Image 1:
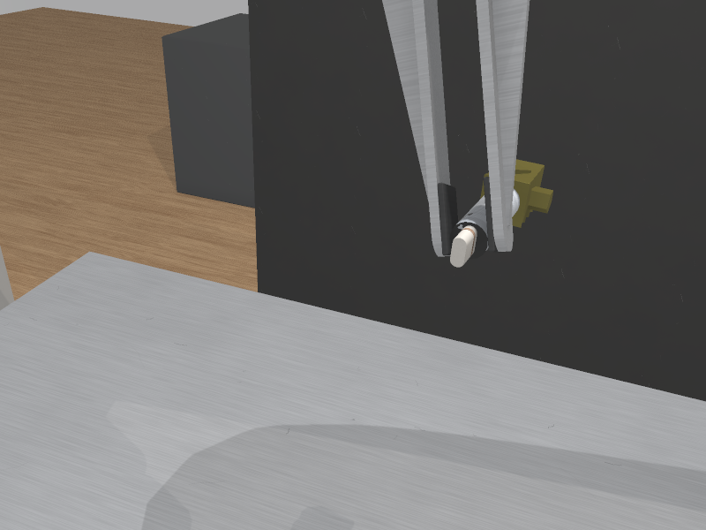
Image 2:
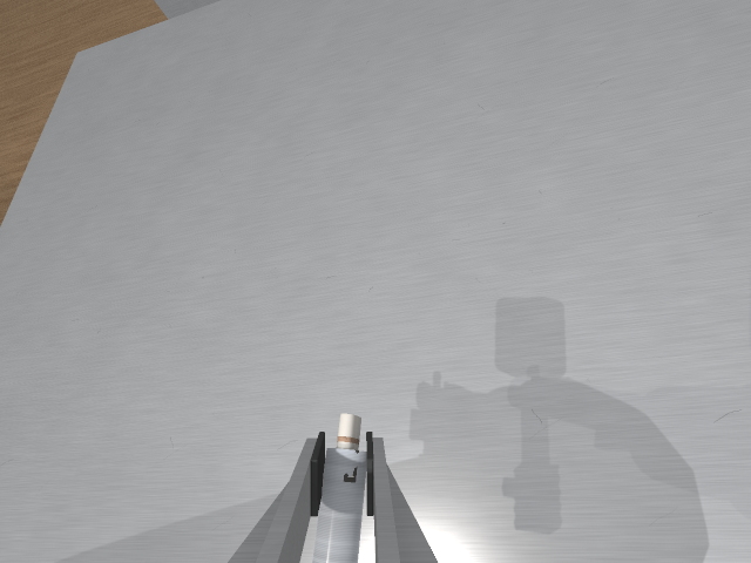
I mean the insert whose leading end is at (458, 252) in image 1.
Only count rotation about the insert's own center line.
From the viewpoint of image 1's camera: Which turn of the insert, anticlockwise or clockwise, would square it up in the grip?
Anticlockwise
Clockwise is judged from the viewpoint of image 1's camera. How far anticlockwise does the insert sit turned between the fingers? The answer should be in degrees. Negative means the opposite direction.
-18.8
